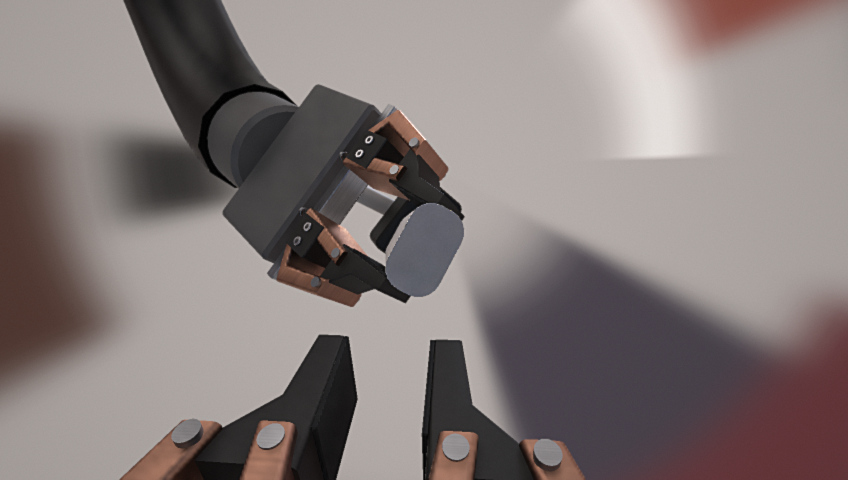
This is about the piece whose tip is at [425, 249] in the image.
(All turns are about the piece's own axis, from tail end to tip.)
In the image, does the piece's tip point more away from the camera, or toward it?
Toward

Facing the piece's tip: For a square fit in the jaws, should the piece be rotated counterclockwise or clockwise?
Clockwise
